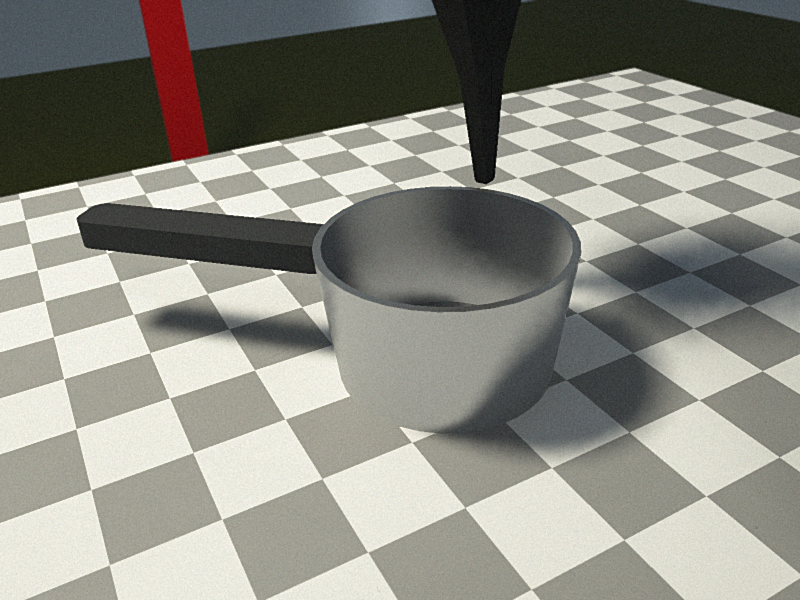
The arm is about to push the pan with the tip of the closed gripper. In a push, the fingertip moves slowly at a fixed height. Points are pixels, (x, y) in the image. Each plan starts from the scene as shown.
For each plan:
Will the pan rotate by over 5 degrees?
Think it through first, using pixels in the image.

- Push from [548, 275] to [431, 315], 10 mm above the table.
Center of mass: [425, 311]
Looking along the push, its line passes 18 mm right of the center of mass.
Pushing on the right turns it counterclockwise.
Answer: Yes.

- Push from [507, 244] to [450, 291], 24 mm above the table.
Center of mass: [425, 311]
Looking along the push, its line passes 1 mm right of the center of mass.
That leaves almost no lever to turn it.
Answer: No.

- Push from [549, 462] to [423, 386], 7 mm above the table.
Center of mass: [425, 311]
Looking along the push, its line passes 22 mm left of the center of mass.
Pushing on the left turns it clockwise.
Answer: Yes.

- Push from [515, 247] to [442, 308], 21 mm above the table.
Center of mass: [425, 311]
Looking along the push, its line passes 1 mm left of the center of mass.
That leaves almost no lever to turn it.
Answer: No.
